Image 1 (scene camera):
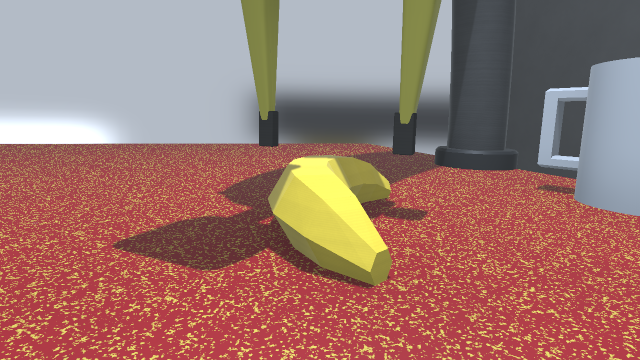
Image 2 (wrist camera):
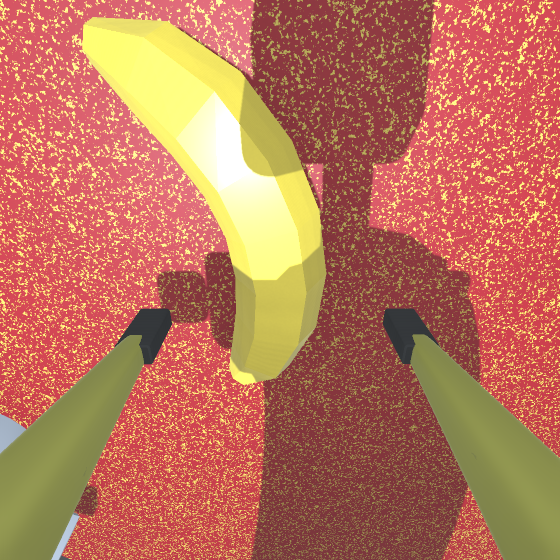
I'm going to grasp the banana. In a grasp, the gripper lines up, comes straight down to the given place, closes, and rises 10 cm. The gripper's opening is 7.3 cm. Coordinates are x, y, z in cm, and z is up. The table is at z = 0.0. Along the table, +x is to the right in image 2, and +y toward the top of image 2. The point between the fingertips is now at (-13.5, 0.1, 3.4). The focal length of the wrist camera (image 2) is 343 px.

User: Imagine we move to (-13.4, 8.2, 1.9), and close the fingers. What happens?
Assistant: A finger hits the banana on the way in.

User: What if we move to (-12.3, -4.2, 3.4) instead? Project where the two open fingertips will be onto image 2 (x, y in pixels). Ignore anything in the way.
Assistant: (214, 409) and (397, 409)

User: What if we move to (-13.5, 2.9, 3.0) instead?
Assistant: (162, 235) and (391, 235)

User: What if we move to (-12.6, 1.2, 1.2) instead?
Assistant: (205, 264) and (393, 264)
